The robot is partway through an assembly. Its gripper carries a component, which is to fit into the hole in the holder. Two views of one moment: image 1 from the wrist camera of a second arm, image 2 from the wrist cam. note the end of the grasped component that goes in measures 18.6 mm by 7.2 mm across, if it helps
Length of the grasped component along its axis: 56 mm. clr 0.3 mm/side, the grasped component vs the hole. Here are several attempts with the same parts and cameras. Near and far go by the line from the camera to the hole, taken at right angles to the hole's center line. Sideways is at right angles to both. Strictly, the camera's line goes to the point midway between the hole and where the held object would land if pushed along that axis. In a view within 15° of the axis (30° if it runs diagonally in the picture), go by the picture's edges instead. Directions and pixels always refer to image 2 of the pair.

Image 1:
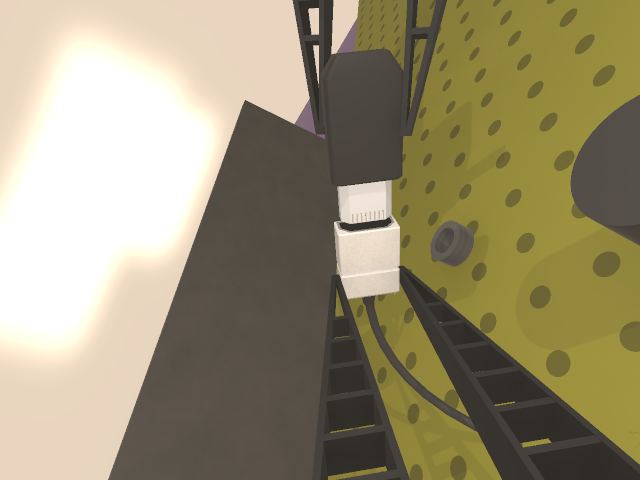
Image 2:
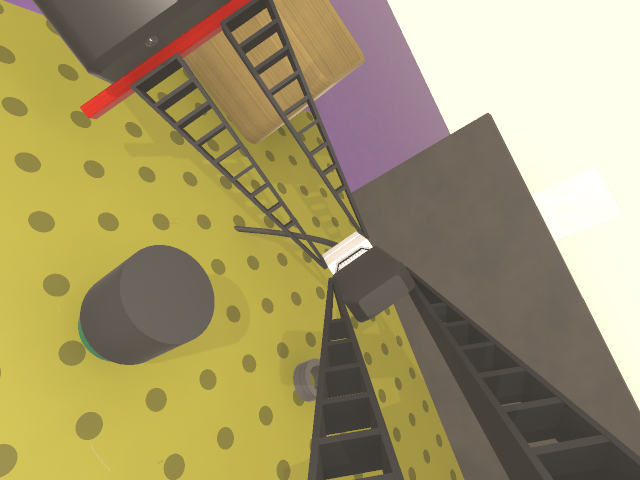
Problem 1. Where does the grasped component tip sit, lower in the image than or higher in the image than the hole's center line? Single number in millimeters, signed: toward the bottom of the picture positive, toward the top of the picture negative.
-0.1

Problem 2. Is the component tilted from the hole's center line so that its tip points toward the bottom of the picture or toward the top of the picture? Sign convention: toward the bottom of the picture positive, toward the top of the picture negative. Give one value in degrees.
0

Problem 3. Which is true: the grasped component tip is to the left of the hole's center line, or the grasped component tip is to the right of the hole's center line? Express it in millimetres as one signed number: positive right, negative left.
-0.1
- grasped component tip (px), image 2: [354, 263]
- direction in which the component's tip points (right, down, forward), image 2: [-0.09, -0.15, 0.98]

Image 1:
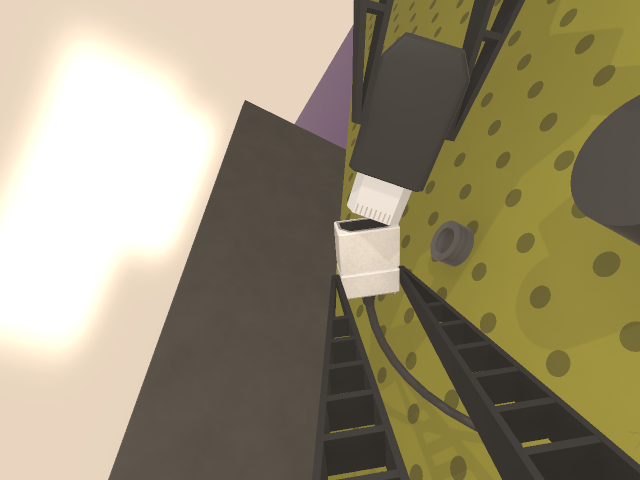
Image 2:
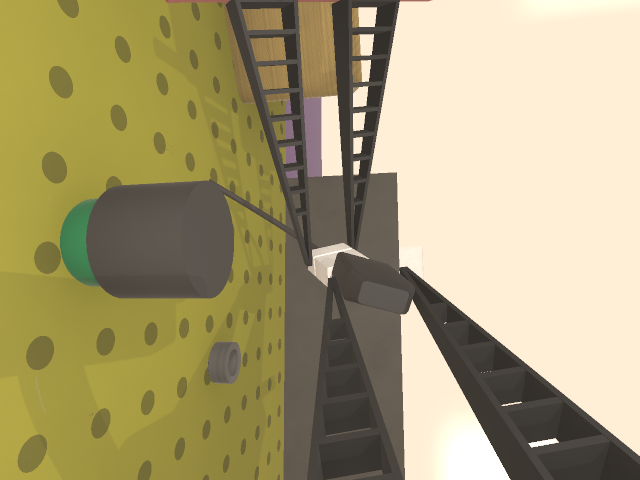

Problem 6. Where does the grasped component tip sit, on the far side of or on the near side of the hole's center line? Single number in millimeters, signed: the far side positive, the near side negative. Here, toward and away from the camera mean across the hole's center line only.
-6.3

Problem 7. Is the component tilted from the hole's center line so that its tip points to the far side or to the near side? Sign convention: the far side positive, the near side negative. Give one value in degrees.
+18

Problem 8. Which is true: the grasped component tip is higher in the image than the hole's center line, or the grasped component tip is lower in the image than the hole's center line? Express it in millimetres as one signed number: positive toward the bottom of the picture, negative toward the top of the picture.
-5.7
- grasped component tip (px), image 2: [354, 262]
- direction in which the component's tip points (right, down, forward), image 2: [-0.09, -0.15, 0.98]

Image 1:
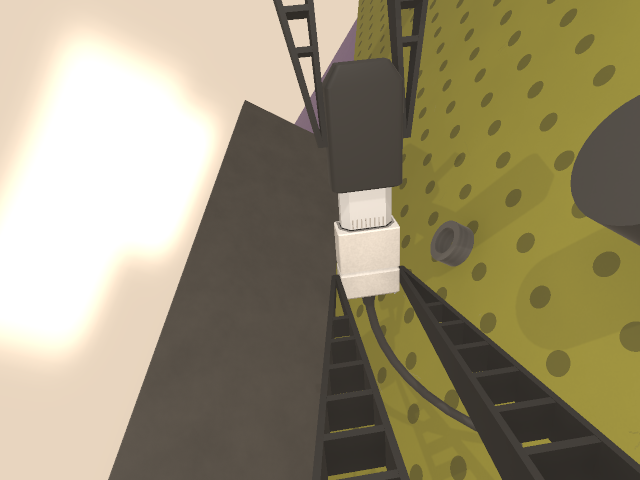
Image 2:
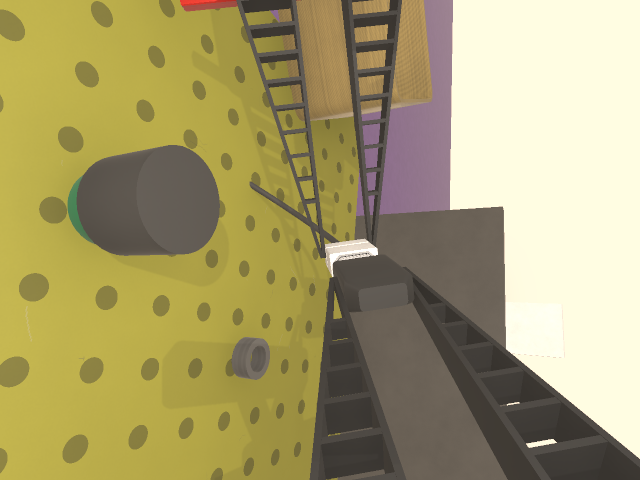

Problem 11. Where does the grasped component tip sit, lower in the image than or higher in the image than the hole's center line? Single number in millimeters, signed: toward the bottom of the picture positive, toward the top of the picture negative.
0.0

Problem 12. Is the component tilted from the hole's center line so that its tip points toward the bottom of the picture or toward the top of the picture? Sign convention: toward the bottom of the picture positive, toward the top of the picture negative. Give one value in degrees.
0

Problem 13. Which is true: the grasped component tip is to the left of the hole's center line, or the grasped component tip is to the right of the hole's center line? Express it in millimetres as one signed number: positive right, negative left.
0.0
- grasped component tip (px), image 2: [354, 262]
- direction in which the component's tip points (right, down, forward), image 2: [-0.09, -0.15, 0.98]

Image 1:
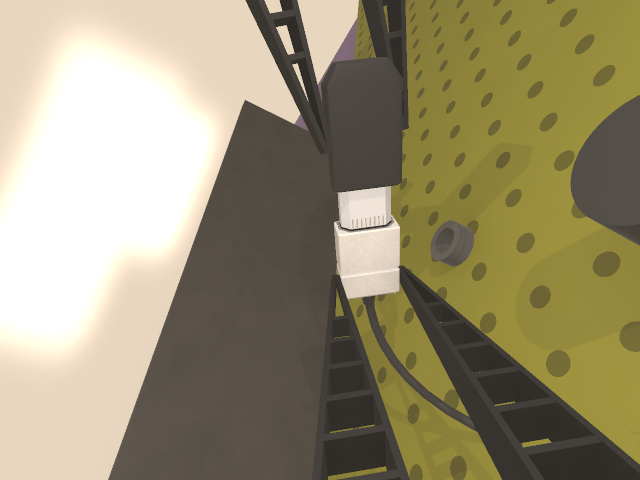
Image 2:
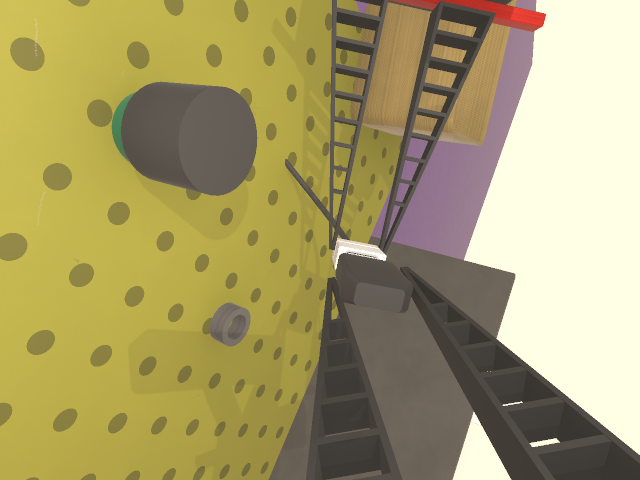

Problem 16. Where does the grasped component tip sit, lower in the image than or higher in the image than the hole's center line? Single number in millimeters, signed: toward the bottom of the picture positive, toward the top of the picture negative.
0.0

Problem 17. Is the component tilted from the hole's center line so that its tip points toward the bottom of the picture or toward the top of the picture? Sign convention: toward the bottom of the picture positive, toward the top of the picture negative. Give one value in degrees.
-1

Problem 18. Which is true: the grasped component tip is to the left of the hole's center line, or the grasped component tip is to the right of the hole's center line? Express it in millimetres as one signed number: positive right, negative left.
0.0
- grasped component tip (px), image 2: [360, 262]
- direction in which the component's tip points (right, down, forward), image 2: [-0.02, -0.16, 0.99]
